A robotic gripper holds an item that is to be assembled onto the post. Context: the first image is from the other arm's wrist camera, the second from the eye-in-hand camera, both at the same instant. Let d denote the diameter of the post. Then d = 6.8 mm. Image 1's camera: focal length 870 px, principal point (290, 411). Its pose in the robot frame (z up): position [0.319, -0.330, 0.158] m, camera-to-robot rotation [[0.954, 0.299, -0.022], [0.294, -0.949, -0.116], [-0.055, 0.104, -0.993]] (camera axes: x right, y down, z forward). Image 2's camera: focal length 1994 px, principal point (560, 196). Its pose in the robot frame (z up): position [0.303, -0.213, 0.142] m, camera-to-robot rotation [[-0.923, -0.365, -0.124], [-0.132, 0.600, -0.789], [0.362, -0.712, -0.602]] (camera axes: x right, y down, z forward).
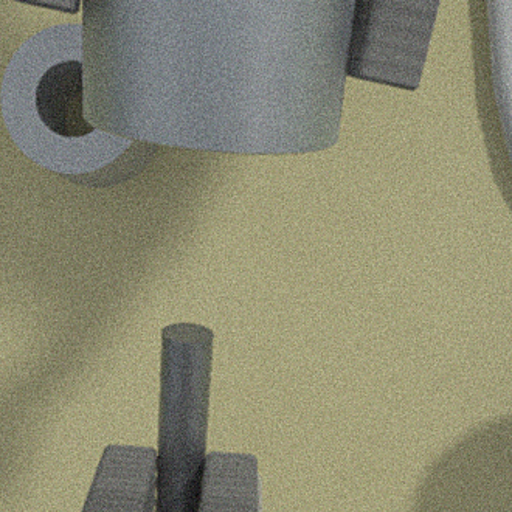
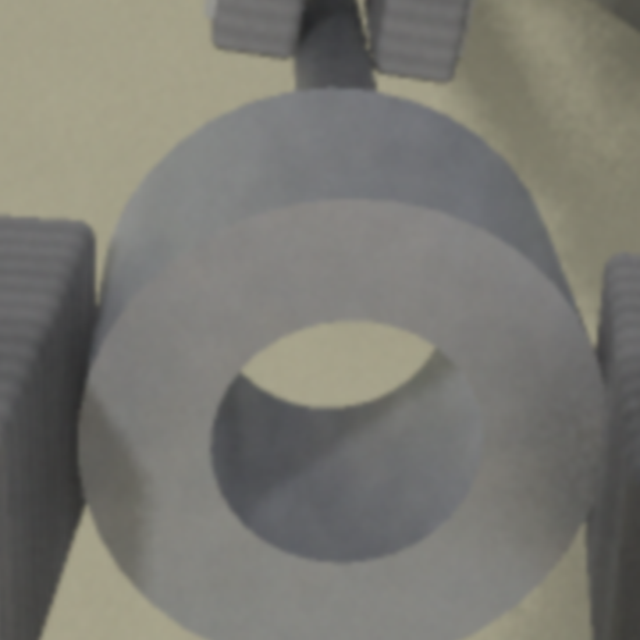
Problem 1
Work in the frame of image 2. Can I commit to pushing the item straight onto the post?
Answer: Yes. It's lined up and straight, so guide it straight on.

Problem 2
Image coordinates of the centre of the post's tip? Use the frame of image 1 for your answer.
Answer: (187, 332)

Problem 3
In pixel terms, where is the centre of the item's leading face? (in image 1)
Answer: (212, 127)

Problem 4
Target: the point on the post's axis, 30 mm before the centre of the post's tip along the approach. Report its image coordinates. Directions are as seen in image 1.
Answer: (200, 91)

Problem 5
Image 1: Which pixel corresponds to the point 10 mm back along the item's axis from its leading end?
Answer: (218, 37)

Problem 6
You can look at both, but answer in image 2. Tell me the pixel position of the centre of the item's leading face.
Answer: (332, 302)

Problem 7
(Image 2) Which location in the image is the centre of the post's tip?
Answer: (343, 135)

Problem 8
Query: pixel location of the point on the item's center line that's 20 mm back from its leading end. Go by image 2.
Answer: (347, 442)

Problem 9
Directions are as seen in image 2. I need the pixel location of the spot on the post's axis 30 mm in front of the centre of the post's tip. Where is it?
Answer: (367, 287)

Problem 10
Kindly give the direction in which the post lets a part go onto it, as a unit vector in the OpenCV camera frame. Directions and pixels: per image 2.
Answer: [-0.15, -0.36, 0.92]

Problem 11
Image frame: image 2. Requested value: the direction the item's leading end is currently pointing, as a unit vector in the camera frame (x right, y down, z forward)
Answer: [-0.15, -0.36, 0.92]

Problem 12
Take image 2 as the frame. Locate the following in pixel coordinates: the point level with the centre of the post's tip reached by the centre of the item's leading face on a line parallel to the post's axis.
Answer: (317, 171)

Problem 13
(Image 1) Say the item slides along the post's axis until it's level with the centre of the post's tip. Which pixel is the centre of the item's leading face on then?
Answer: (201, 324)

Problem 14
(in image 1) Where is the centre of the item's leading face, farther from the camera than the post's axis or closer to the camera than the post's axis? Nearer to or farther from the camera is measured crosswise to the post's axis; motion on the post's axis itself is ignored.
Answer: Farther

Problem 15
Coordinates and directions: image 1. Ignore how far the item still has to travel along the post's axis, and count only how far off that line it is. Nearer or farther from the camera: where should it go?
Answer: nearer
